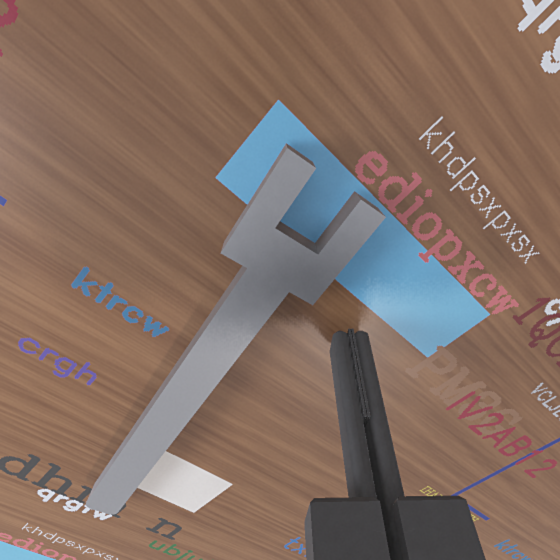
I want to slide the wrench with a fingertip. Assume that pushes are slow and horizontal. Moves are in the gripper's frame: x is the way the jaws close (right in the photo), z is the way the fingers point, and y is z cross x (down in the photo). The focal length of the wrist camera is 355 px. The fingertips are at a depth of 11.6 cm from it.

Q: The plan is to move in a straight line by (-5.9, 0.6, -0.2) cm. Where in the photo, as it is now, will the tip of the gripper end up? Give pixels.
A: (168, 356)

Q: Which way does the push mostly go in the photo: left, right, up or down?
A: left

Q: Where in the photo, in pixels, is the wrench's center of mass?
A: (199, 369)

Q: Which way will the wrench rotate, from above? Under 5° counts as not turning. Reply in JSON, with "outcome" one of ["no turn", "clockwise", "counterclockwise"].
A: {"outcome": "counterclockwise"}
